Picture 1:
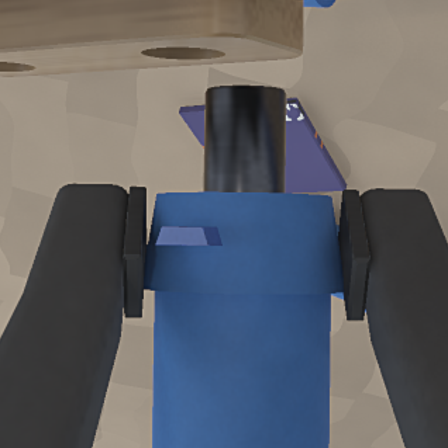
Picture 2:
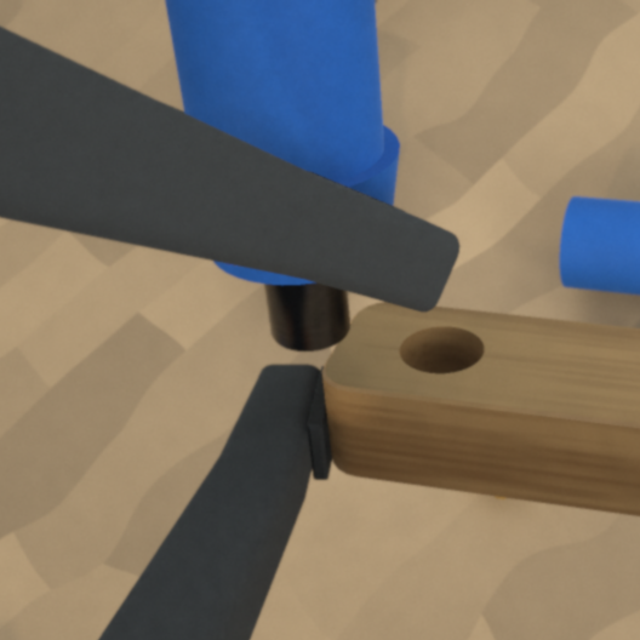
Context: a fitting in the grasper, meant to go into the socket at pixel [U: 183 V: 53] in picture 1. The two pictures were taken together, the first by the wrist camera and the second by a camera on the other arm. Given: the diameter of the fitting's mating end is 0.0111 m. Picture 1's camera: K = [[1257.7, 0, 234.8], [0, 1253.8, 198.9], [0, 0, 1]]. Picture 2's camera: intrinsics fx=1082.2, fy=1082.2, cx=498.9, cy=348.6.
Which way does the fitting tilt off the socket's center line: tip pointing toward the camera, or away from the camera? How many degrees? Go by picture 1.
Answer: 0 degrees
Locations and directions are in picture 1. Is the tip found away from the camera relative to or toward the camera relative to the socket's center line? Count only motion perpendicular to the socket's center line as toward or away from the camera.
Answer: Toward
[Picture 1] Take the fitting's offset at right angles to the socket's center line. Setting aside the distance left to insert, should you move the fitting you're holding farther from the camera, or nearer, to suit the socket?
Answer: Farther
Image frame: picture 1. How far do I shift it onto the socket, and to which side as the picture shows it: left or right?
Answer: 9.0 mm to the left
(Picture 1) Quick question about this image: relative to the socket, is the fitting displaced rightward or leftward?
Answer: It's displaced rightward.
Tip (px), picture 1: (245,89)
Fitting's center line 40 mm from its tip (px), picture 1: (241,384)
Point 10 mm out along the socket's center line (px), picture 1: (182,120)
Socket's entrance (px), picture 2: (442,349)
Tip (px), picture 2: (311,330)
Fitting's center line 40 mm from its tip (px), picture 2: (277,50)
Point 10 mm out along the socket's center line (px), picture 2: (439,291)
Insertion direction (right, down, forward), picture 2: [0.00, 0.83, 0.56]
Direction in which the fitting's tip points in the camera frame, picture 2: [0.00, 0.83, 0.56]
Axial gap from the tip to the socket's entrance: 7.2 mm
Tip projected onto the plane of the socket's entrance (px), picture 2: (316,373)
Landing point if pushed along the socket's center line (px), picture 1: (246,37)
